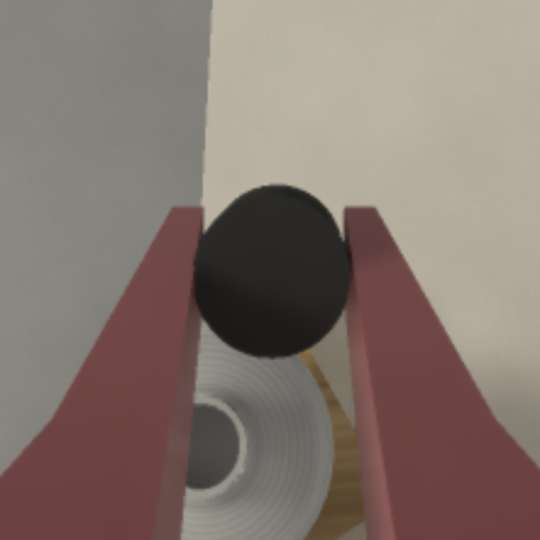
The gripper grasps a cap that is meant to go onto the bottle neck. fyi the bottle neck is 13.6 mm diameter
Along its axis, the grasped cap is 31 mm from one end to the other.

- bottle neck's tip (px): (199, 446)
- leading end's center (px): (276, 252)
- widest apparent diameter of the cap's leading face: 136 px
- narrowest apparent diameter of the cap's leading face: 132 px
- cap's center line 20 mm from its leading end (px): (273, 266)
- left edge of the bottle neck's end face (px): (150, 446)
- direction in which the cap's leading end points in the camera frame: [0.02, 0.15, 0.99]
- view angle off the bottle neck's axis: 3 degrees
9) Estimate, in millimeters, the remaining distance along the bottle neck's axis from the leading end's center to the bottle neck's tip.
Hard to tell from nearly end-on: roughly 0 to 17 mm. A side view would settle it.
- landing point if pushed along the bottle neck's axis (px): (276, 255)
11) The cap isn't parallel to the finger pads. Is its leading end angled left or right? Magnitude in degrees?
1 degree right
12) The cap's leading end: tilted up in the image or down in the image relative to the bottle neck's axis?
up
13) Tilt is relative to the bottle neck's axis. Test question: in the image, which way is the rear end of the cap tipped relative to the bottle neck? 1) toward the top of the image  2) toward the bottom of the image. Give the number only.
2
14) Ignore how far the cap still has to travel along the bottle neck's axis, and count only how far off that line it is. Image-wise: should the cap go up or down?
Down
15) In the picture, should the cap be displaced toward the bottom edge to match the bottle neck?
Yes
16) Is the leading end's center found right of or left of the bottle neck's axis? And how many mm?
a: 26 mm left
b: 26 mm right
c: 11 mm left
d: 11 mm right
d
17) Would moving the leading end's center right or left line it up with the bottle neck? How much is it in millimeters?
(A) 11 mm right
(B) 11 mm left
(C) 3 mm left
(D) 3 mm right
B
